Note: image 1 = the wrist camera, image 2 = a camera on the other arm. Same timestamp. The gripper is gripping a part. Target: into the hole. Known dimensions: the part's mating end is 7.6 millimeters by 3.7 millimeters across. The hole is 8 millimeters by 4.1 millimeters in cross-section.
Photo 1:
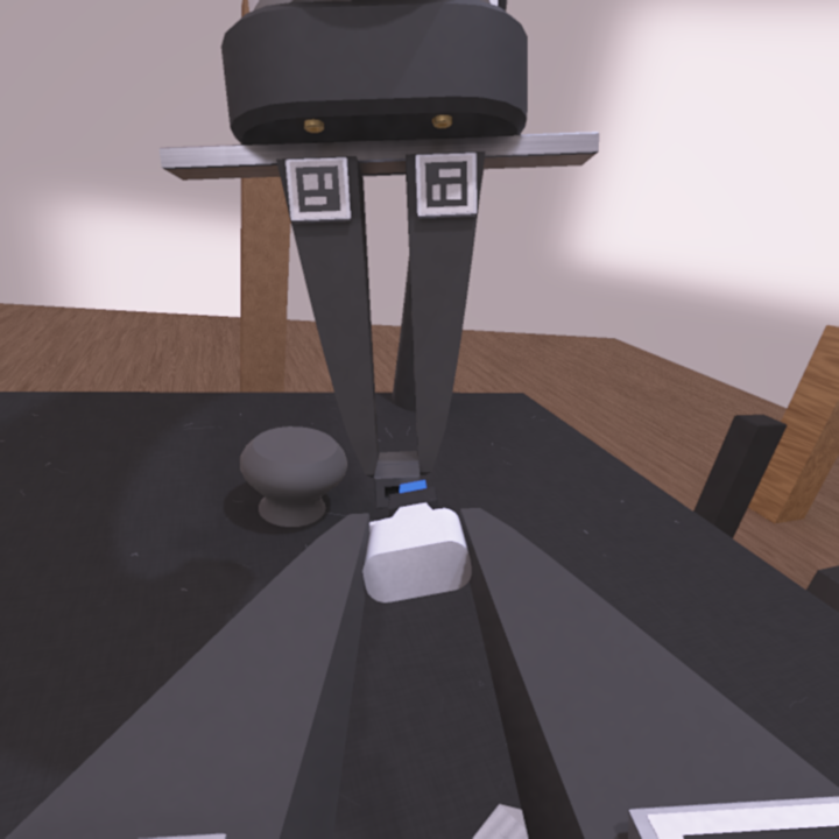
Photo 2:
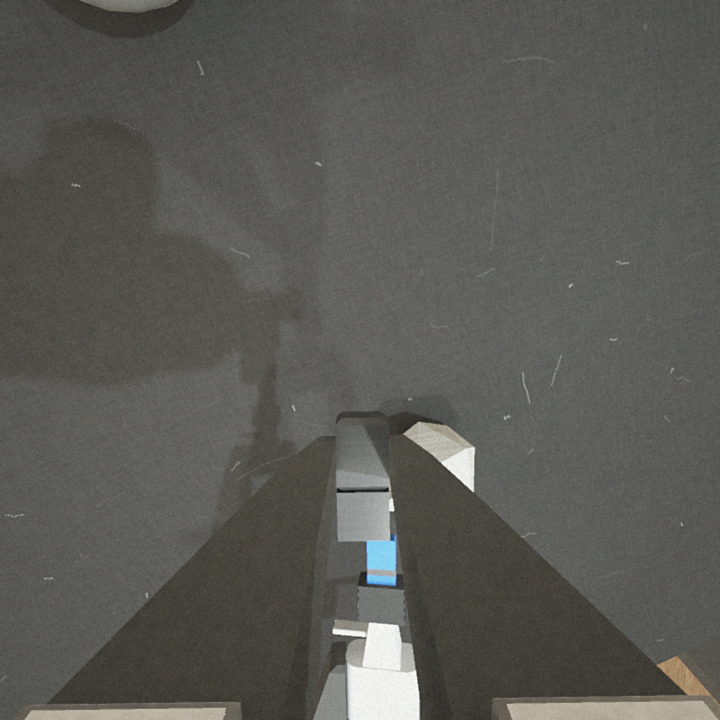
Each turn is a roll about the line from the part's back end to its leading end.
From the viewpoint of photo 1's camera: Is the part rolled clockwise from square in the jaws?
no

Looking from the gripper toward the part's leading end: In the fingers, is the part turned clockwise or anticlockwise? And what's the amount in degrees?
8 deg anticlockwise

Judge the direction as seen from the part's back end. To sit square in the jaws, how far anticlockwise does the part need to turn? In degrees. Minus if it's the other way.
-8

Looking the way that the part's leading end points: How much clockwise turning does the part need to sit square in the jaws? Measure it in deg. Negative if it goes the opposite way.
8
